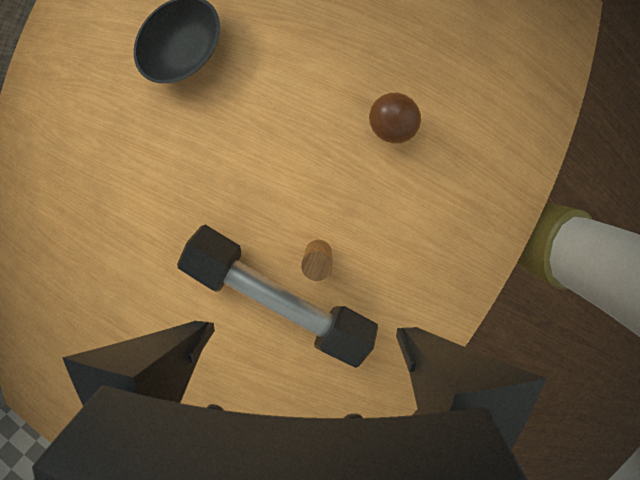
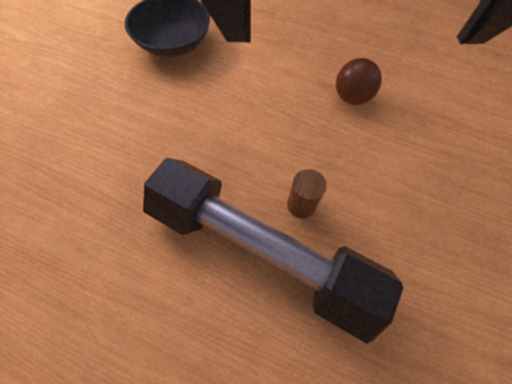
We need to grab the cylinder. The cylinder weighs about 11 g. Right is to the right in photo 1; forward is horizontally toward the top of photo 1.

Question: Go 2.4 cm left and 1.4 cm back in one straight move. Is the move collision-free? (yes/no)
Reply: yes
